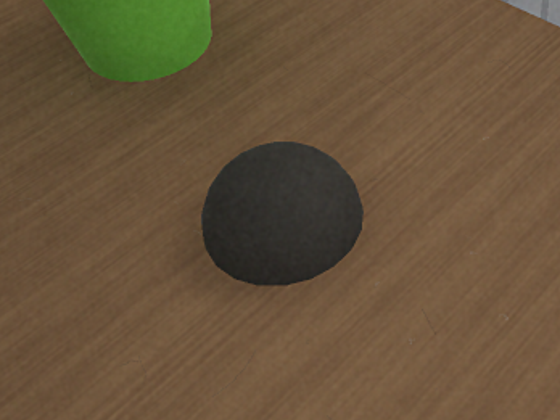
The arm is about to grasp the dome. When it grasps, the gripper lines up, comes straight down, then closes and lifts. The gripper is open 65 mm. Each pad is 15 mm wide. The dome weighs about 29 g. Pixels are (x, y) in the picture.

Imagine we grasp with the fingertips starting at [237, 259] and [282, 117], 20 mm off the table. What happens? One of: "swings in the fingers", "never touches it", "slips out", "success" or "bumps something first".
slips out
